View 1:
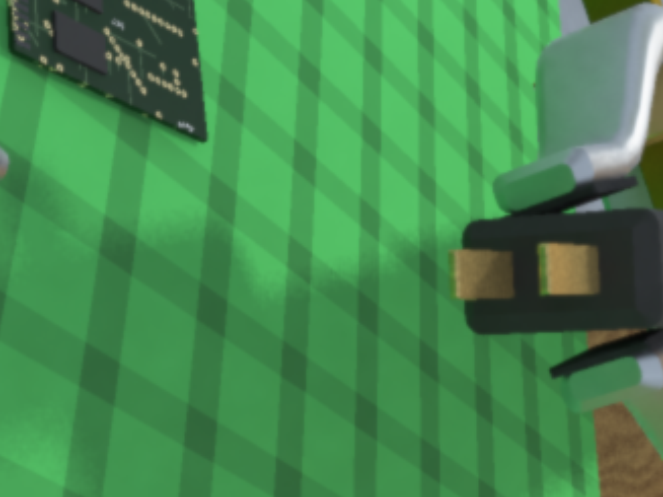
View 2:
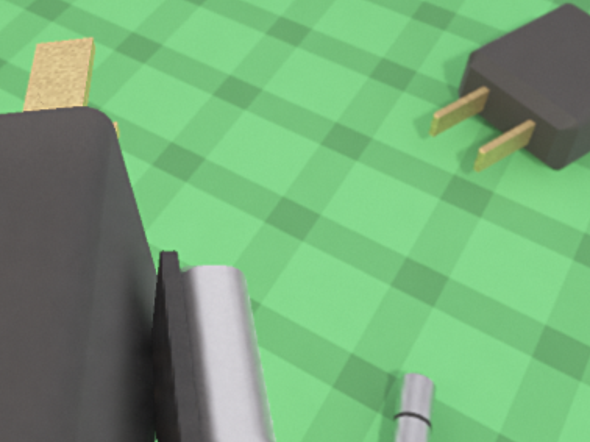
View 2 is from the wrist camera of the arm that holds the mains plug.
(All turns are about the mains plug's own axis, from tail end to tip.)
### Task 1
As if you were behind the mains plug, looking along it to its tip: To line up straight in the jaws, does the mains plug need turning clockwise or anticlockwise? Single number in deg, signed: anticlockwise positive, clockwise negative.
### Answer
-14

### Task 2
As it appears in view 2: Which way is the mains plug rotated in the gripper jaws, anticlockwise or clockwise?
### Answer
Anticlockwise

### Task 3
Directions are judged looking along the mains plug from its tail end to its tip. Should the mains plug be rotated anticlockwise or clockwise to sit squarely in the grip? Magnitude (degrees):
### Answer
Clockwise, 14°
